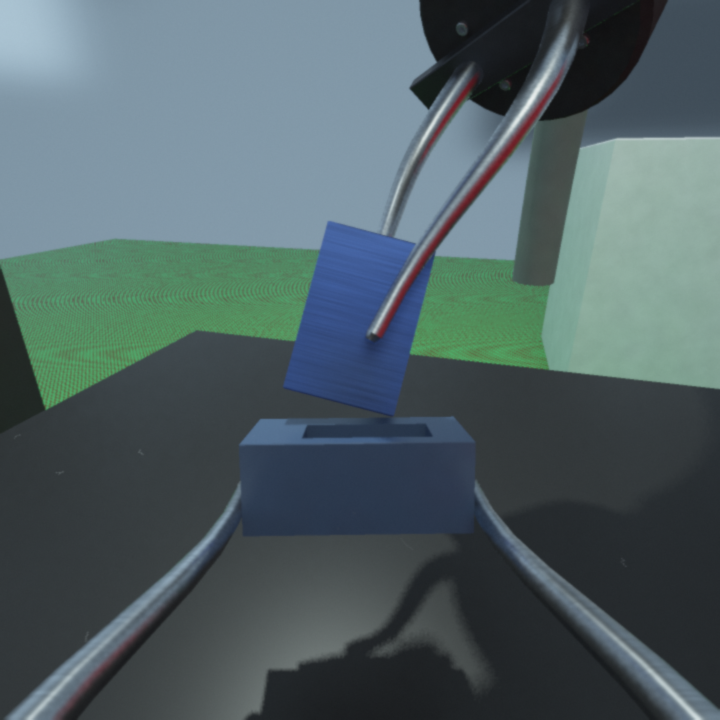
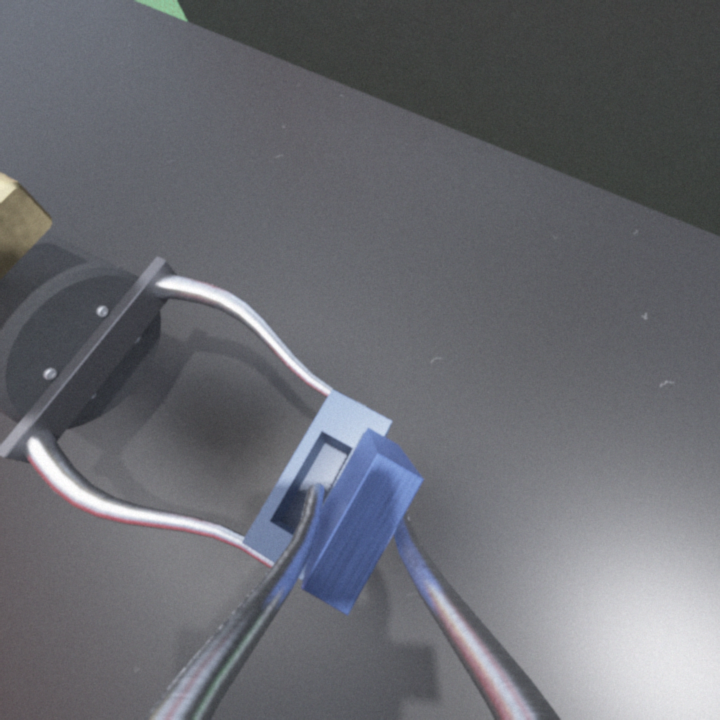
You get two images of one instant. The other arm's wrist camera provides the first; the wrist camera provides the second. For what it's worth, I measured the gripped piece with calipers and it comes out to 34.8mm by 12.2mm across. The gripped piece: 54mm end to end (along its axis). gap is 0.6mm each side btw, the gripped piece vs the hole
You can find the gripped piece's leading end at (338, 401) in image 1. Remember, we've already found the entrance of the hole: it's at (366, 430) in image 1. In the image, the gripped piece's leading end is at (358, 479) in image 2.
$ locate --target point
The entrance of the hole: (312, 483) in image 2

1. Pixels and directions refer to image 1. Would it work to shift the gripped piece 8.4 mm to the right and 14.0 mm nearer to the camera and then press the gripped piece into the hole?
No. Swing the gripped piece's tail end 15.4 degrees to the left and 9.4 degrees nearer to the camera, pivoting on its tip. Then make that move, and push it straight in.
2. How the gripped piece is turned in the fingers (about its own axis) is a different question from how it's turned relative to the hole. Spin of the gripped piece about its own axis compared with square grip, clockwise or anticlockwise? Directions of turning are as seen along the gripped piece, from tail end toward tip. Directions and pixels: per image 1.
Clockwise
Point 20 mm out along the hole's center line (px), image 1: (366, 361)
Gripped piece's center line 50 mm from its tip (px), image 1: (378, 251)
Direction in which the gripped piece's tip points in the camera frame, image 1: [-0.25, 0.97, -0.05]
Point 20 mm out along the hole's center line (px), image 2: (306, 478)
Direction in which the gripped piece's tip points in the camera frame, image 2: [-0.02, 0.04, 1.00]
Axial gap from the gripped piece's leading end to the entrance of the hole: 5.5 mm
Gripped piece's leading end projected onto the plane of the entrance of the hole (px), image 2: (358, 481)
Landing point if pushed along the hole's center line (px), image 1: (339, 418)
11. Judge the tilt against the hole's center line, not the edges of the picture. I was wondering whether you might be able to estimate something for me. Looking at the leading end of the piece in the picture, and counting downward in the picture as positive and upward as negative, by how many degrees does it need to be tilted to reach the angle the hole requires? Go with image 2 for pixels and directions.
+18.0°
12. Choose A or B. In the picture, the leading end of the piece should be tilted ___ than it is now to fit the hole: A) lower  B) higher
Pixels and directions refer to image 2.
A
